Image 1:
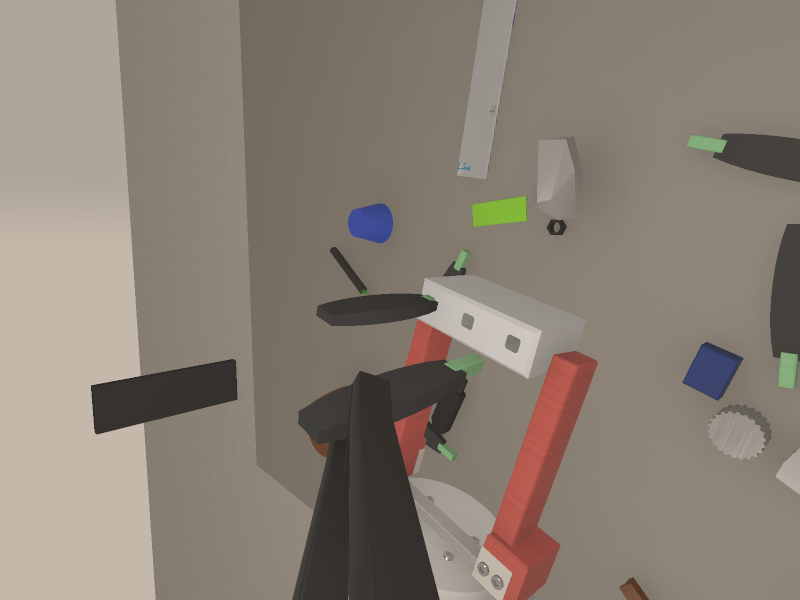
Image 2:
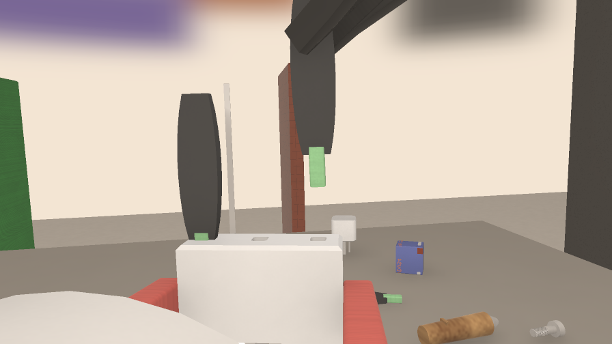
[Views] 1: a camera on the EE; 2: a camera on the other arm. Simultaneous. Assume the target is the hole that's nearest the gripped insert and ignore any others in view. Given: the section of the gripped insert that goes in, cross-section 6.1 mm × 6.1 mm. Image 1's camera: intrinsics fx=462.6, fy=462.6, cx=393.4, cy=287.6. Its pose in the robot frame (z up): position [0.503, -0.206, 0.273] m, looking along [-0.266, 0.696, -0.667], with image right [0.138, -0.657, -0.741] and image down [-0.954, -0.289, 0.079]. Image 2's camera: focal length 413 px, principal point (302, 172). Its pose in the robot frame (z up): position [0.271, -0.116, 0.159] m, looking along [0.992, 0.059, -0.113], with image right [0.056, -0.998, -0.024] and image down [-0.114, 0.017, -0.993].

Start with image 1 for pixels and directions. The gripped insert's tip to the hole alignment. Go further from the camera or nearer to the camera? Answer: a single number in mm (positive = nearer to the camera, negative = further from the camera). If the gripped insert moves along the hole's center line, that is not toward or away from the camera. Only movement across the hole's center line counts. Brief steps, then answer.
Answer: Image 1: tip at (477, 362), hole at (512, 343)
Image 2: tip at (318, 185), hole at (318, 238)
Let g be the gap along the axis, d the offset away from image 1's camera, and s the offset downward in image 1
s ≈ 3.4 mm
In image 1 it looks 14.5 mm out along the axis: 0.57 g + 0.82 d - 0.01 s = 14.5
In image 2 it looks 21.0 mm out along the axis: 0.97 g - 0.14 d - 0.21 s = 21.0
Solving: g = 22.7 mm, d = 2.0 mm
So: 2.0
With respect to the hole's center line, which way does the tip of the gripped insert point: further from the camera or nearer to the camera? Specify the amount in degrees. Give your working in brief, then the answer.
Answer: If it were straight, the gripped insert would be seen about 40° from end-on
It's seen about 44° from end-on
Its back end leans 44 - 40 = 4° further from the camera, so its tip points nearer to the camera
So: nearer, 4°
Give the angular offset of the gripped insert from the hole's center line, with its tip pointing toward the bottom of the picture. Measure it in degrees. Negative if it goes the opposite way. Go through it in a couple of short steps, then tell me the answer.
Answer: Tip at (477, 362)
50 mm back along its center line: (373, 402)
If it were straight, that would be at (377, 390)
The difference has a component of 10.7 px toward the bottom of the picture
At about 3.3 px/mm, that's 10.7 / 3.3 = 3.2 mm
Its back end leans asin(3.2 / 50) = 4° that way, so its tip points toward the top of the picture
So: -4
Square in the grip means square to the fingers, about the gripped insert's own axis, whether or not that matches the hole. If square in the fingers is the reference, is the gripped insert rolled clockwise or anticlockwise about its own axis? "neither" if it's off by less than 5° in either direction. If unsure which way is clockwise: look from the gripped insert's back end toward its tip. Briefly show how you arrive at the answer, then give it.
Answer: Across its tip, its midline runs from (476, 369) to (478, 355)
Square in the fingers, that would run from (473, 367) to (481, 357)
So it's rolled about 24° anticlockwise
So: anticlockwise
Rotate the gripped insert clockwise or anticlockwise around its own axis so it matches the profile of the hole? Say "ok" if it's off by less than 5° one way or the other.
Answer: ok
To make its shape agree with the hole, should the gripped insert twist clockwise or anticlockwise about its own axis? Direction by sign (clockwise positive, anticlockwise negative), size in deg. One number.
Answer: 1
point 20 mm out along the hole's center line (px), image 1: (482, 351)
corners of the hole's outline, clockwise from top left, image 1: (508, 333), (521, 339), (517, 354), (504, 347)
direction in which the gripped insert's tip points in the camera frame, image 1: [0.76, -0.15, 0.63]
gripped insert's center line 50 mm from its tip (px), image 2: (312, 55)
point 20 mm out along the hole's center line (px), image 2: (317, 190)
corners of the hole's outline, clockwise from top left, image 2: (311, 236), (326, 236), (325, 241), (309, 241)
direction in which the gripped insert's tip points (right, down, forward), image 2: [0.05, 0.98, 0.19]
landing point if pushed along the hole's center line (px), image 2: (319, 241)
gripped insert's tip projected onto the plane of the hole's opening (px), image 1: (511, 352)
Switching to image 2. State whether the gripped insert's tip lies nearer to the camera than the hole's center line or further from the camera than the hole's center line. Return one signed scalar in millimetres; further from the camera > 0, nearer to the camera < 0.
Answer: -3.9
